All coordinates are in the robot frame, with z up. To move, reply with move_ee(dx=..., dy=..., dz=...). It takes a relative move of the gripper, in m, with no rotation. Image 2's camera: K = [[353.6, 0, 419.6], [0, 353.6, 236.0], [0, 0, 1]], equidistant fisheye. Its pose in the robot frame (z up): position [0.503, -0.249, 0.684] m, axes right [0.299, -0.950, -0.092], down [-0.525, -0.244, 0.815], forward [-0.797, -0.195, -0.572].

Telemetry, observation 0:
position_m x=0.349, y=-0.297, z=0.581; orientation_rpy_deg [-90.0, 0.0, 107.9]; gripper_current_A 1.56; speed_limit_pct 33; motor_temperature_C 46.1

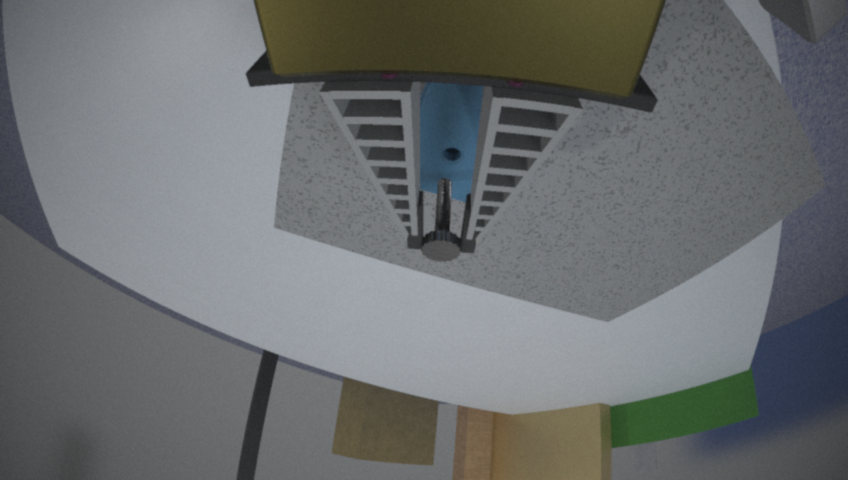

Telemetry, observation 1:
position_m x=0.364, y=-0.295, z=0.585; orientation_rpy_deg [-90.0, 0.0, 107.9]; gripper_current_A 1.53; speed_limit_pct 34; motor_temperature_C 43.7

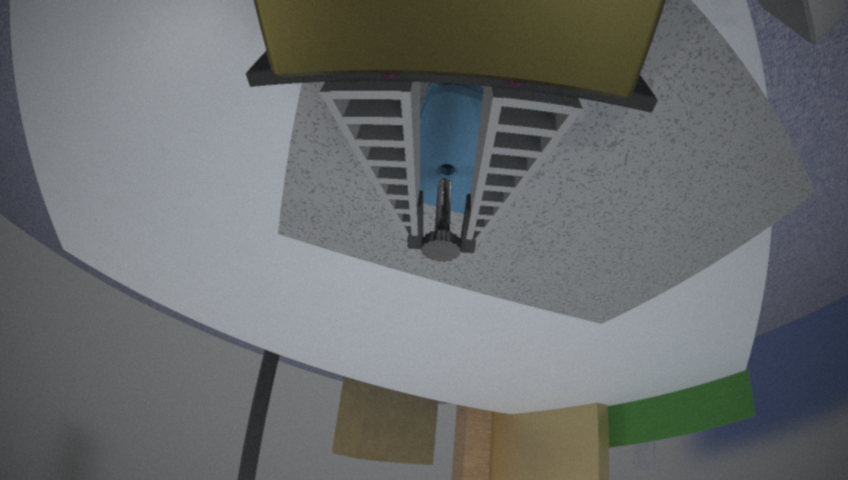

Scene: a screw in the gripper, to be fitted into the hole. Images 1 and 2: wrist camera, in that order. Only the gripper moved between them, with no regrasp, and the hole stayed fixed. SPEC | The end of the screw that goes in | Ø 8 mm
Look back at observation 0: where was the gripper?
x=0.349, y=-0.297, z=0.581

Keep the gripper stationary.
move_ee(dx=0.000, dy=0.000, dz=0.000)
